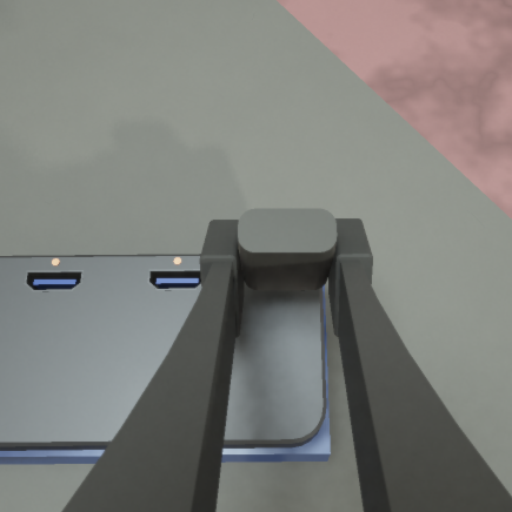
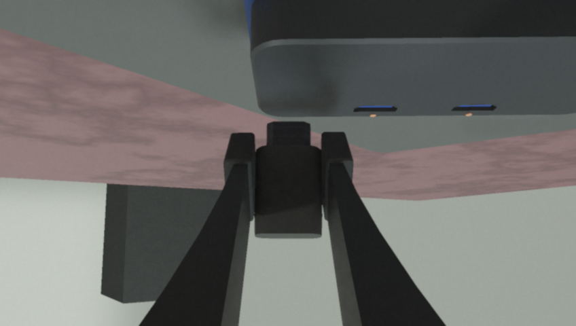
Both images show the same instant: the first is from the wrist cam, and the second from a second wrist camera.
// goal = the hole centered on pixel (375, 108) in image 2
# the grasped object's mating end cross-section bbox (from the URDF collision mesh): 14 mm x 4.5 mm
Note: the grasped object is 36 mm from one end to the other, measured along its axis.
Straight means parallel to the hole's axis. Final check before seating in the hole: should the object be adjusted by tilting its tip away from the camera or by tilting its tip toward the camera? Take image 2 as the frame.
It should be adjusted by tilting its tip 2° toward the camera.
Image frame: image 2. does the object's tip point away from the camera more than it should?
yes
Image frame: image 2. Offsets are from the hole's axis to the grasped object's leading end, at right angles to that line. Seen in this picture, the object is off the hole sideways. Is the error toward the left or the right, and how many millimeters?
Toward the left, 28 mm
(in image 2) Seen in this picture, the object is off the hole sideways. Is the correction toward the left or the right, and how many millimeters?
Toward the right, 28 mm
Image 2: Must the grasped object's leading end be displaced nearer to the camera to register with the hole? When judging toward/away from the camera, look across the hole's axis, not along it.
No
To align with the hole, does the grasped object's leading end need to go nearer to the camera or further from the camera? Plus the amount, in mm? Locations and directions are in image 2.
Further, 6 mm
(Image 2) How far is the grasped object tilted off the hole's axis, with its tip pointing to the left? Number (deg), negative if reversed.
-1
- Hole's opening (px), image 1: [176, 279]
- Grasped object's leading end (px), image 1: [285, 282]
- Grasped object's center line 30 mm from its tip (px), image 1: [286, 240]
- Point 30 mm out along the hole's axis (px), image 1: [154, 235]
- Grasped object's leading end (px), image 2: [288, 123]
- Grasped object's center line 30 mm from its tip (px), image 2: [288, 215]
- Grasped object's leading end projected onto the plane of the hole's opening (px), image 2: [288, 105]
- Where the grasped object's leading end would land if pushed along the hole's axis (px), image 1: [285, 289]
